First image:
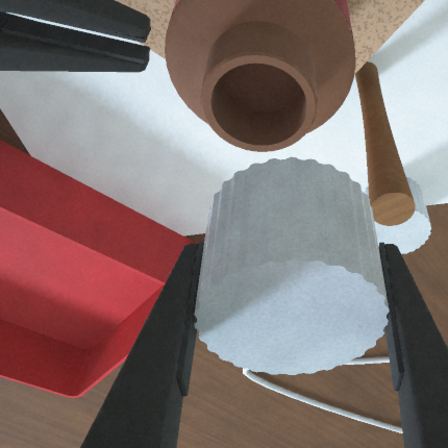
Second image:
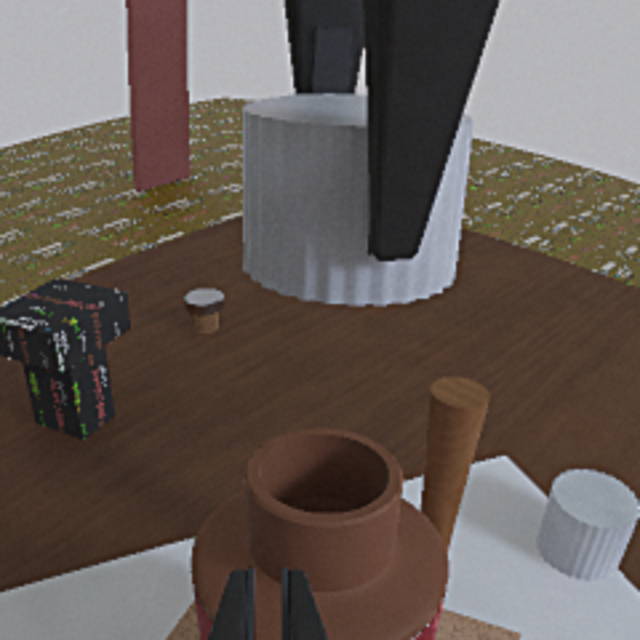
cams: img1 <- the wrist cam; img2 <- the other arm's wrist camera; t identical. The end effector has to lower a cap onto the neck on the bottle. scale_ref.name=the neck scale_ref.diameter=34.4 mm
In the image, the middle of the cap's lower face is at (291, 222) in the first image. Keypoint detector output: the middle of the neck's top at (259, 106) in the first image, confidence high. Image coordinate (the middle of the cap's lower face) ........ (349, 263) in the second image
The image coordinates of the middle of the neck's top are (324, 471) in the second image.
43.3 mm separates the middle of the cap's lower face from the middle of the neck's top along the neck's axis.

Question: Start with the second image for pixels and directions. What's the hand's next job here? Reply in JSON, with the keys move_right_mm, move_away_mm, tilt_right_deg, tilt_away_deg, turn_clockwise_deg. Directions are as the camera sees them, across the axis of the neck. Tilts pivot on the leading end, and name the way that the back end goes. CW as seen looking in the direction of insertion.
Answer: {"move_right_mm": -2.7, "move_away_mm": -10.7, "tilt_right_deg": 0, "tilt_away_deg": 0, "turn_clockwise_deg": 0}
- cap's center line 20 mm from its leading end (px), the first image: (292, 283)
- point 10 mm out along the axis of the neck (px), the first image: (258, 126)
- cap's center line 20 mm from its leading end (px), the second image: (354, 165)
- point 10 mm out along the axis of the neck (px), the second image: (326, 432)
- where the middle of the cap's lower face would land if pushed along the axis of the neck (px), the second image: (338, 443)
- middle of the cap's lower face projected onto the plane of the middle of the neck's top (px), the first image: (291, 123)
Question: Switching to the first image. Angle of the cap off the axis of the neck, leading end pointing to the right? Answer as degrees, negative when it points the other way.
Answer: 0
